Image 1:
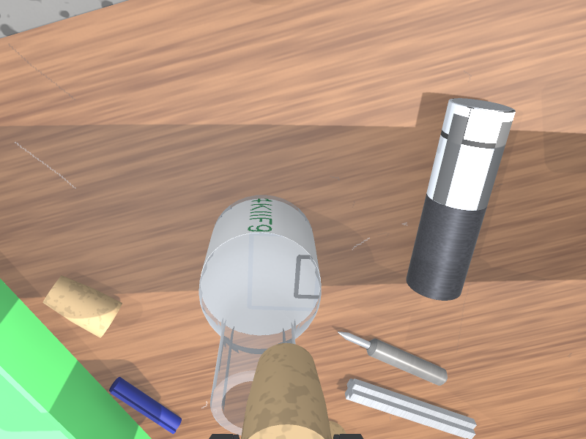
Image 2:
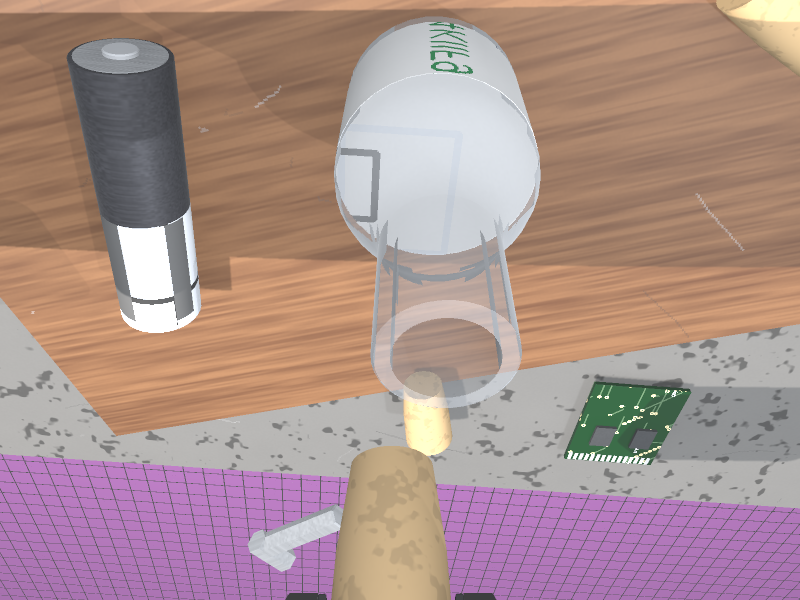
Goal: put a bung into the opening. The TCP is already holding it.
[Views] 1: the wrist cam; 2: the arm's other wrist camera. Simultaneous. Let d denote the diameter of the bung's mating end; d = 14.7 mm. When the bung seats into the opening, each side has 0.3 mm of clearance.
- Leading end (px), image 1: [286, 367]
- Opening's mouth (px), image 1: [254, 406]
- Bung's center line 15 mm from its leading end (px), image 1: [286, 418]
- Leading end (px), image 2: [392, 467]
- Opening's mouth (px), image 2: [445, 360]
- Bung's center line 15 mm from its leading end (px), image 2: [391, 570]
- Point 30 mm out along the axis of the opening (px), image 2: [457, 569]
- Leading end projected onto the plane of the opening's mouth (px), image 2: [392, 435]
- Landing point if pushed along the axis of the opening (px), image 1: [285, 349]
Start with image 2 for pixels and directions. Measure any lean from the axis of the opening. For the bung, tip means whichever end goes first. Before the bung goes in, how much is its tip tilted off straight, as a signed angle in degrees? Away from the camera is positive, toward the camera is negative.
-6°
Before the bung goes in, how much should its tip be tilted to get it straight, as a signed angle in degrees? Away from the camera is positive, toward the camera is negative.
+6°
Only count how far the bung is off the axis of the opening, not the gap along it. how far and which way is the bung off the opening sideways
7.7 mm left
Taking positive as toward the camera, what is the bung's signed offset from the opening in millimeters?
-16.2 mm
